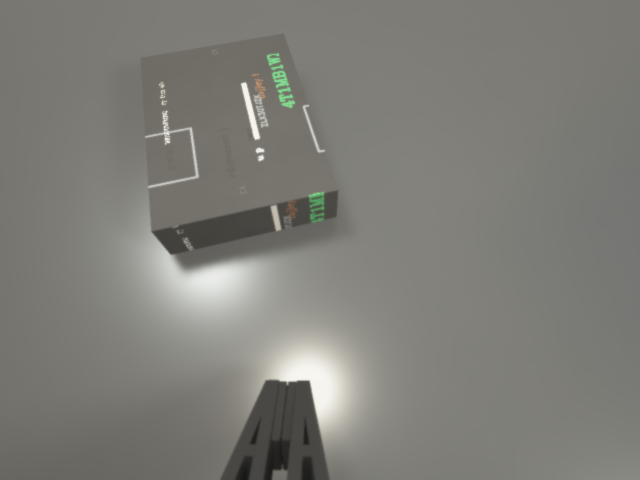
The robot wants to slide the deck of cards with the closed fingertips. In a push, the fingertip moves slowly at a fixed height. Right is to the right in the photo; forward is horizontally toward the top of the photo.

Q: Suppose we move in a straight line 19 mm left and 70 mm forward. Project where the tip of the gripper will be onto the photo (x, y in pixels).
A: (244, 197)

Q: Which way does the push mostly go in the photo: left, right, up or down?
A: up

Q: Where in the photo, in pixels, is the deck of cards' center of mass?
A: (233, 132)

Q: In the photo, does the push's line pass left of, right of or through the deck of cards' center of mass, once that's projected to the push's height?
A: Through it

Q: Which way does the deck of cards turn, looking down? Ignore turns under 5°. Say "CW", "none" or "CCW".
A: none
